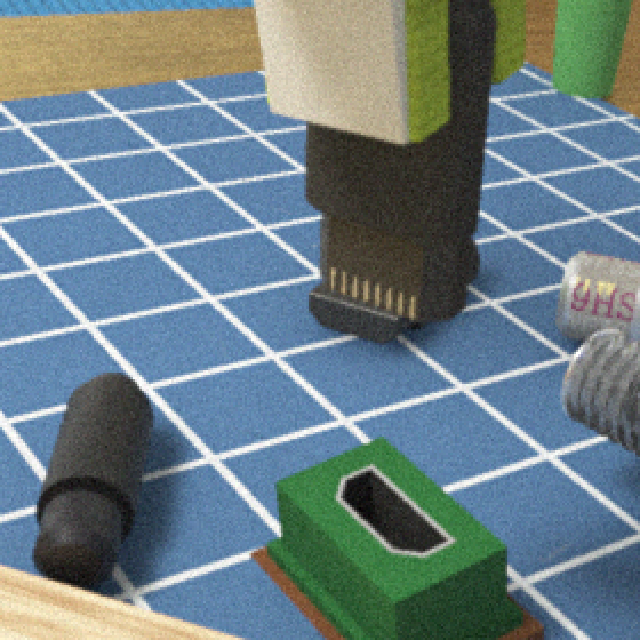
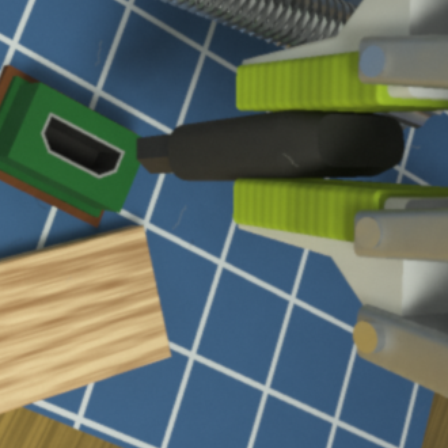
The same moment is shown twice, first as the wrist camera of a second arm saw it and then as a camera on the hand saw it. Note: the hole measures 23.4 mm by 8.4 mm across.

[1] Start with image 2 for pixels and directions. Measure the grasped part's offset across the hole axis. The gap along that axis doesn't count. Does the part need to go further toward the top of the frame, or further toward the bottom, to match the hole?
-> Further toward the top

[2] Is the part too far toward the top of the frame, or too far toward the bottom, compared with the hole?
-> Too far toward the bottom

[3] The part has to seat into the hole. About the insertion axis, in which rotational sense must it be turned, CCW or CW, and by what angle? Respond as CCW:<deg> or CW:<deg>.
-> CW:24

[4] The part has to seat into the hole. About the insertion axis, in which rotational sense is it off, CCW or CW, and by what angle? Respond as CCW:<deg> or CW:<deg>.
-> CCW:24

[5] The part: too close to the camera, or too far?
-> Too far

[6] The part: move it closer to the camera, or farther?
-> Closer

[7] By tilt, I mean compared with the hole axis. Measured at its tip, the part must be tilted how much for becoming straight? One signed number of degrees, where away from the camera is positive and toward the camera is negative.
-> +3°

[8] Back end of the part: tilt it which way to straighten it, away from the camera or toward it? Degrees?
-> Toward the camera, 3°

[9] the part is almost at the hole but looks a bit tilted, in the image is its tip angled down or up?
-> its tip is angled down.

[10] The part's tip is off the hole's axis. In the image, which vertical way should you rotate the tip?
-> Up
